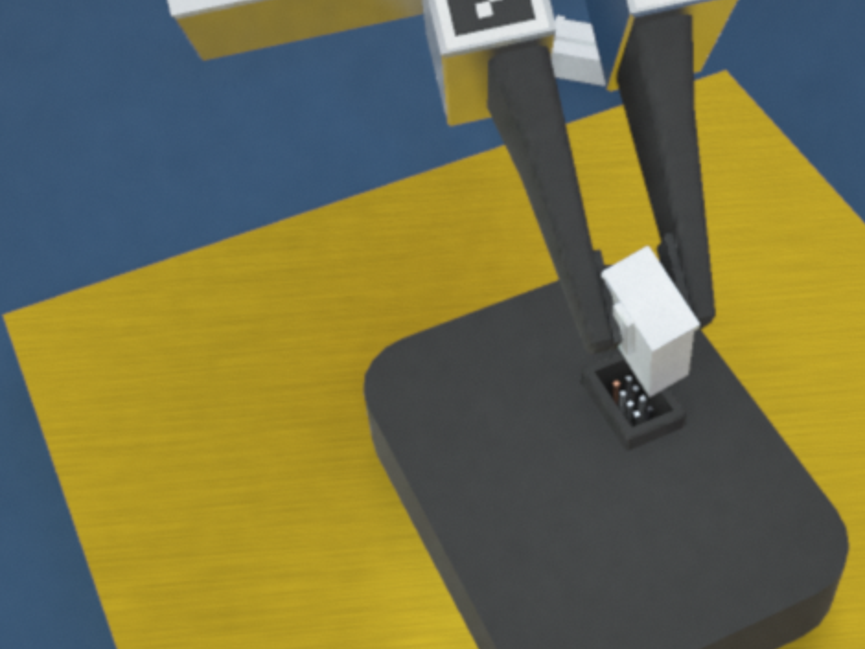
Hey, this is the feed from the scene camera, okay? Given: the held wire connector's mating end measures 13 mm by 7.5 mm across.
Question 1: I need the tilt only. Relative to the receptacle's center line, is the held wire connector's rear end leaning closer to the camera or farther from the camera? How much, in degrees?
22° closer

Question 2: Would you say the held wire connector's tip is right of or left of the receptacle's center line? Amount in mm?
2.1 mm right

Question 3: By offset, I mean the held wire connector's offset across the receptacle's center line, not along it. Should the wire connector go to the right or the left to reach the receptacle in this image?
The left
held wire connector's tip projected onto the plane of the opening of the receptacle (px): (646, 385)

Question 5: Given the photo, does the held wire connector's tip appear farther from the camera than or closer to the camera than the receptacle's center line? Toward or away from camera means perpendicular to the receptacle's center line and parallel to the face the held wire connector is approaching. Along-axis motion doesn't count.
farther

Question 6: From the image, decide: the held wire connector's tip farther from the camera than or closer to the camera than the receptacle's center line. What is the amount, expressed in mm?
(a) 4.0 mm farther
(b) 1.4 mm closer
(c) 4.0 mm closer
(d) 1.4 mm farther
d
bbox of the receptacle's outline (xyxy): [593, 354, 673, 427]
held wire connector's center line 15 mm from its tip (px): (649, 325)
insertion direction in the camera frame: [0.00, 0.60, 0.80]
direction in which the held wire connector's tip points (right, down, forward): [0.06, 0.27, 0.96]

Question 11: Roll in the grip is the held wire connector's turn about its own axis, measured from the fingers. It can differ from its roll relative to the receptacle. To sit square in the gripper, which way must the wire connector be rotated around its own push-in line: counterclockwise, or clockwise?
It must be rotated clockwise, by 16 degrees.

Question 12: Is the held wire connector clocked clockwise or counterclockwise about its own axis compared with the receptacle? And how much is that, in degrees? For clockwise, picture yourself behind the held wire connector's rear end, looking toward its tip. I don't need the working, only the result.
3° counterclockwise
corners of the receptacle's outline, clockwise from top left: (593, 371), (634, 354), (673, 410), (631, 427)
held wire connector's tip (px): (648, 354)
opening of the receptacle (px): (633, 390)

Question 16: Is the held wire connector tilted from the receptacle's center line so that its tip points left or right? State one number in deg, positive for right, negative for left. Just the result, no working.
1

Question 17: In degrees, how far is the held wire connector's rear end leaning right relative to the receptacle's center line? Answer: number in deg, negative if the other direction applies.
-1
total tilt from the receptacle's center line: 22°
